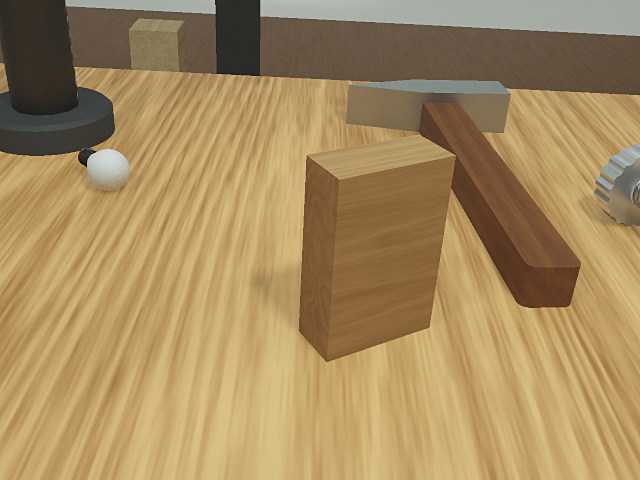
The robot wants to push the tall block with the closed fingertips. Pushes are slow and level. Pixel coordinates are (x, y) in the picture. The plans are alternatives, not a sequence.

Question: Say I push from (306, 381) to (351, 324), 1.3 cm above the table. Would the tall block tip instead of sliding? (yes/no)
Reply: no

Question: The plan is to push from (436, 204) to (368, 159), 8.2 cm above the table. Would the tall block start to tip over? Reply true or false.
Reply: true

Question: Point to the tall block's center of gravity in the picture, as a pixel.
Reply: (372, 248)
